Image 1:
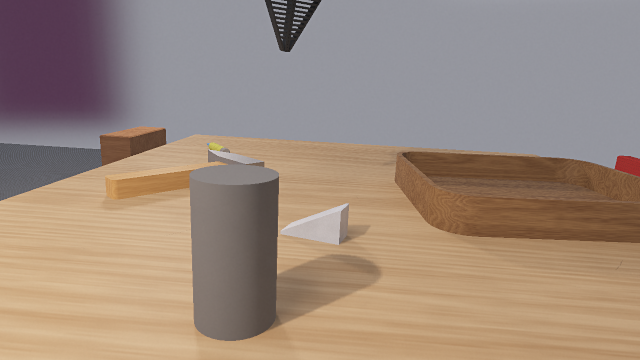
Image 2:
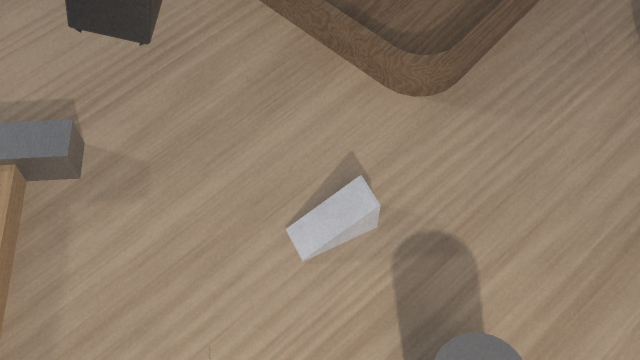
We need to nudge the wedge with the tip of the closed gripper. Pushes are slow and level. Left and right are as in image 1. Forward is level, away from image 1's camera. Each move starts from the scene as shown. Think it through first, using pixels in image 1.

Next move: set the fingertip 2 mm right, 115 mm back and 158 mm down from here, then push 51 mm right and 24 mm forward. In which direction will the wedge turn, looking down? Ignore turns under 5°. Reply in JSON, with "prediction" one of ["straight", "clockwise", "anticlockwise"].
Center of mass: (322, 225)
Path: (270, 237) to (329, 229)
The line of the push goes through the center of mass.
The fingertip meets that side 44° from head-on, so it slides along it, and the force ends up left of the center of mass.
That turns it clockwise.
Answer: {"prediction": "clockwise"}

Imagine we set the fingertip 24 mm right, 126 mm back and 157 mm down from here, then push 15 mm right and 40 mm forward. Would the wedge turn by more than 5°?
Center of mass: (322, 225)
Path: (295, 242) to (314, 225)
Looking along the push, its line passes 9 mm left of the center of mass.
Pushing on the left turns it clockwise.
Answer: Yes
